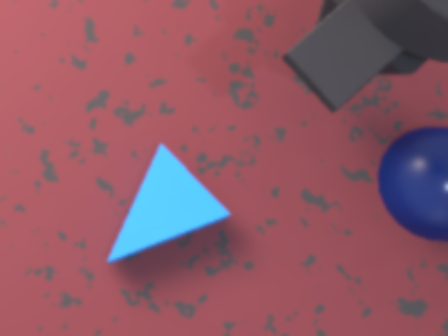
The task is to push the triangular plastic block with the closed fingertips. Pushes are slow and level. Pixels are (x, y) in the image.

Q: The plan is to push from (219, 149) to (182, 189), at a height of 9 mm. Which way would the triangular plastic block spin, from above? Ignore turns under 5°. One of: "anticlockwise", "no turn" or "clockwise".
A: no turn
